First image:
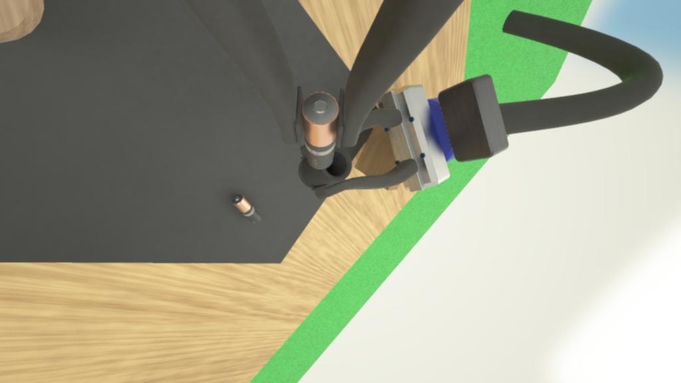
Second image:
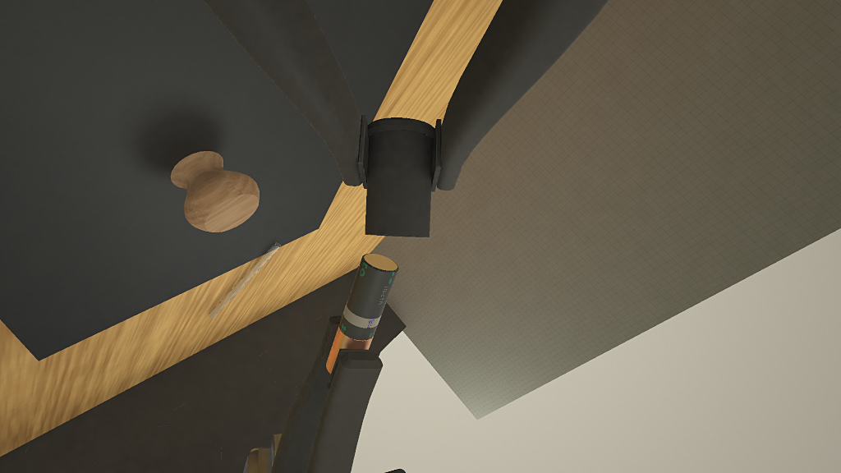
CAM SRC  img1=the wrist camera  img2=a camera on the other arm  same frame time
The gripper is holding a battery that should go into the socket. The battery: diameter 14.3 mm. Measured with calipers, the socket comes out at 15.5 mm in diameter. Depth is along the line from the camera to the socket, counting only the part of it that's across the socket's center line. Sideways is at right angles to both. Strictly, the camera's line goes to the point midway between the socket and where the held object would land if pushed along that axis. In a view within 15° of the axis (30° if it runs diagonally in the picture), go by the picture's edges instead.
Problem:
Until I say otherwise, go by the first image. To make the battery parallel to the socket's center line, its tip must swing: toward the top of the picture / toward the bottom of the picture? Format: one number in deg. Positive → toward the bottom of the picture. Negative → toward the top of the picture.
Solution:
-18

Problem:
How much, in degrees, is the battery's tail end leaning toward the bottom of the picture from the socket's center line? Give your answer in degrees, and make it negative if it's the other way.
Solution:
-18

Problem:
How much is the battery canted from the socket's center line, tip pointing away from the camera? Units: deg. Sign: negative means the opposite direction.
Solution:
18

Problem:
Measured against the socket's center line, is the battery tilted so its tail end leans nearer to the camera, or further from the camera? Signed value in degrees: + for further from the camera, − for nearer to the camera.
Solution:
-18

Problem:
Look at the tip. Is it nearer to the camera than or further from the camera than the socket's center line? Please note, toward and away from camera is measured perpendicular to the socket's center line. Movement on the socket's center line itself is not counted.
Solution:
nearer

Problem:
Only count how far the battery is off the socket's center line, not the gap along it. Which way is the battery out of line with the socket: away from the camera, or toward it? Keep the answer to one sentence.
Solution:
It is out of line toward the camera.
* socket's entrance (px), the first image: [336, 163]
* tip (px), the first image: [320, 157]
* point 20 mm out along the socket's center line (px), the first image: [354, 157]
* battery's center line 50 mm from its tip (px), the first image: [320, 108]
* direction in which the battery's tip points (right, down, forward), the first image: [-0.05, 0.25, 0.97]
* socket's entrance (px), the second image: [397, 235]
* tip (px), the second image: [380, 261]
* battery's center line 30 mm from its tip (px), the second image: [357, 328]
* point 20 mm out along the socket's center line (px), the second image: [394, 296]
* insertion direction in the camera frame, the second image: [0.04, -1.00, 0.02]
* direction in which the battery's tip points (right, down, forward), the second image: [0.34, -0.89, -0.29]
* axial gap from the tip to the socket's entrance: 9.6 mm
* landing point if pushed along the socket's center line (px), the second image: [382, 236]
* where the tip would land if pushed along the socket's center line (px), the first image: [313, 160]

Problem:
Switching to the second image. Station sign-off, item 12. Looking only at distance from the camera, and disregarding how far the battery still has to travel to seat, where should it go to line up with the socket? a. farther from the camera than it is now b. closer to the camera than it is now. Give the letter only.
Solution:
b

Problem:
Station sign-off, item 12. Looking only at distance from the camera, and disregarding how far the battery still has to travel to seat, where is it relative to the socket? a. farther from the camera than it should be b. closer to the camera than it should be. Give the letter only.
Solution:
a
